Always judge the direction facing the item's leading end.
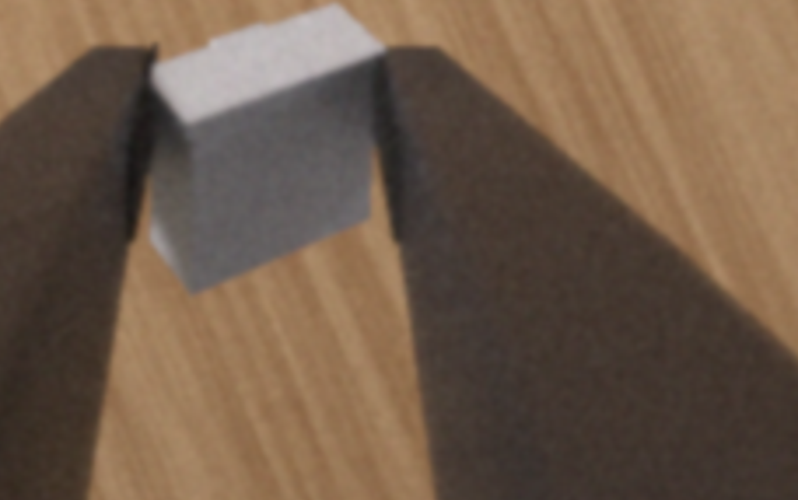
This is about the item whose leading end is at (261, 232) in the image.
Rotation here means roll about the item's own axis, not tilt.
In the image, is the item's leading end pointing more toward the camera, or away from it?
Away
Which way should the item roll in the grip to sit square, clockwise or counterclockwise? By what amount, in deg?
31° counterclockwise
